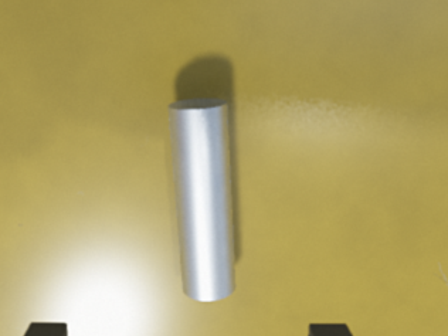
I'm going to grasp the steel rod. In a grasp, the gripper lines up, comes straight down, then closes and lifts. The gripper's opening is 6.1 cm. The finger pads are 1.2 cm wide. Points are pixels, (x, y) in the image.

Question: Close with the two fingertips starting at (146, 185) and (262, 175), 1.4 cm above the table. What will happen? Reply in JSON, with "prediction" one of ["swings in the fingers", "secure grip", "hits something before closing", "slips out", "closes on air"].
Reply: {"prediction": "secure grip"}
